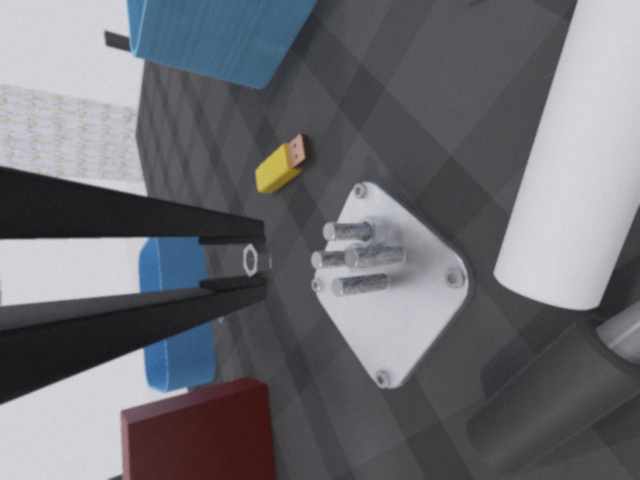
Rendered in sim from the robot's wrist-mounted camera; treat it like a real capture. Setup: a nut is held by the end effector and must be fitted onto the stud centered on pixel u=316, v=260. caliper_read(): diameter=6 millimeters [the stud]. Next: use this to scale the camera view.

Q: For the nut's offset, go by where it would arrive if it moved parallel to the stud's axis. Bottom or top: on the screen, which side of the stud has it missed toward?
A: top

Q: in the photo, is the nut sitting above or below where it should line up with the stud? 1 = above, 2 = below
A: 1

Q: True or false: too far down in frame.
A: False

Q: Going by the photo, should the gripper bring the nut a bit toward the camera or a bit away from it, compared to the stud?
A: A bit toward the camera, 8.4 mm.
